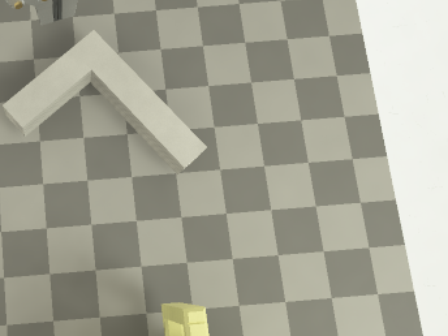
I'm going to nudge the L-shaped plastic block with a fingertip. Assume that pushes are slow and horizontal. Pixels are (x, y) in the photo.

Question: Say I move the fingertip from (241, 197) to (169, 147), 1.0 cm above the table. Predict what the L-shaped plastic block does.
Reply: It slides along with almost no turn.
